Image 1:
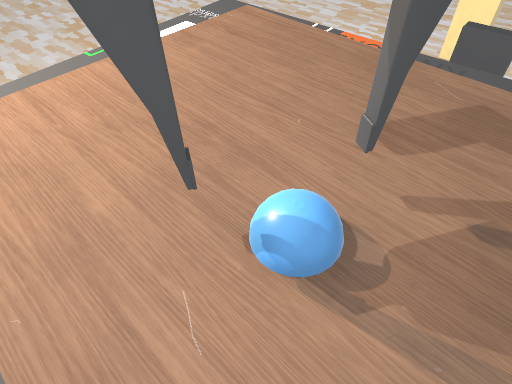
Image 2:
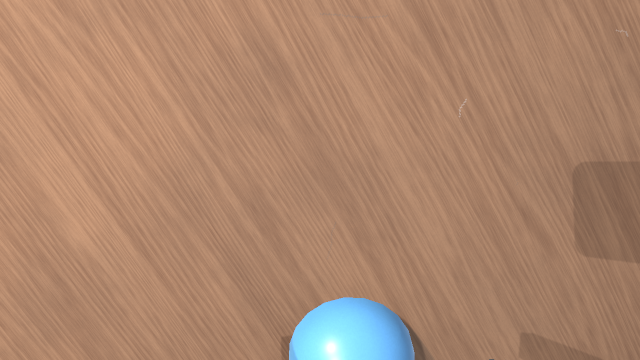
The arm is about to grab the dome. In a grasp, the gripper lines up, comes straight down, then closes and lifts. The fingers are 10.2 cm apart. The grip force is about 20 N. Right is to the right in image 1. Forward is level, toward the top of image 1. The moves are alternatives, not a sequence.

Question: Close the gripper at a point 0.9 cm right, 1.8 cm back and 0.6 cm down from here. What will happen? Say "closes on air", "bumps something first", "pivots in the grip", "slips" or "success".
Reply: closes on air

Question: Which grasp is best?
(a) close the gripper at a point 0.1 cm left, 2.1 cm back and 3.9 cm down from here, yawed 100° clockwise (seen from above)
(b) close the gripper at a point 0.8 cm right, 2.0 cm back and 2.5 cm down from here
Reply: (a)

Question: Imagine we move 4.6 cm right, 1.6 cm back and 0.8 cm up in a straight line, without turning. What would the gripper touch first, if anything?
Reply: Nothing

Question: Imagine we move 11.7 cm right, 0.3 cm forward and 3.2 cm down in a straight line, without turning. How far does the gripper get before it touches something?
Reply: About 5.5 cm
